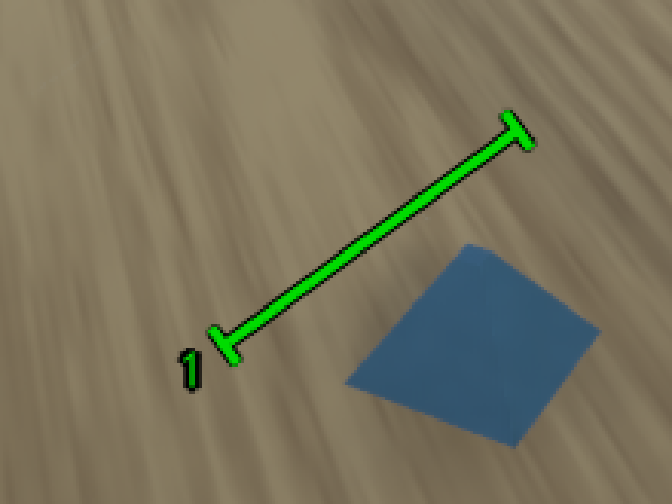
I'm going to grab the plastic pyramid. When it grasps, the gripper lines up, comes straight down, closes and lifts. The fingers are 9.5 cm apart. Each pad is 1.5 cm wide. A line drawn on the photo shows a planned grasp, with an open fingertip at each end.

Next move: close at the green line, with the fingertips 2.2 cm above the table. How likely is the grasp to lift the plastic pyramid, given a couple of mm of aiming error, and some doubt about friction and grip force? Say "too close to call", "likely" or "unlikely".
unlikely
